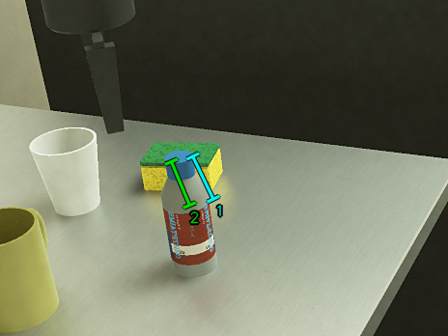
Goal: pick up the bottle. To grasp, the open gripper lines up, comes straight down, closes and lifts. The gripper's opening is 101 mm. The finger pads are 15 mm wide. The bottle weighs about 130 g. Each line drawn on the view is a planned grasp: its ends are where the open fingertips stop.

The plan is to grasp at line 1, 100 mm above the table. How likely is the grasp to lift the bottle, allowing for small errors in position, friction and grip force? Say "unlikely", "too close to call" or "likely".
unlikely
